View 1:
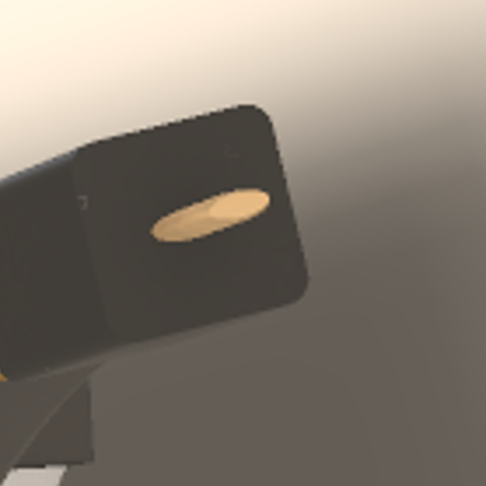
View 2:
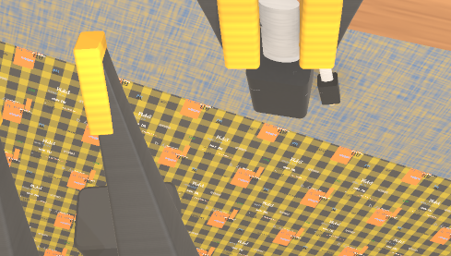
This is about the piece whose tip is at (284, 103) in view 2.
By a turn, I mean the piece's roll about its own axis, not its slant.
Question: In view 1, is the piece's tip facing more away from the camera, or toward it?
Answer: Toward
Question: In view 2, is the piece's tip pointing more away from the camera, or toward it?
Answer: Away
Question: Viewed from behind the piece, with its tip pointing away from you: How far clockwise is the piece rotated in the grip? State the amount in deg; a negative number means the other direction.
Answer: 10
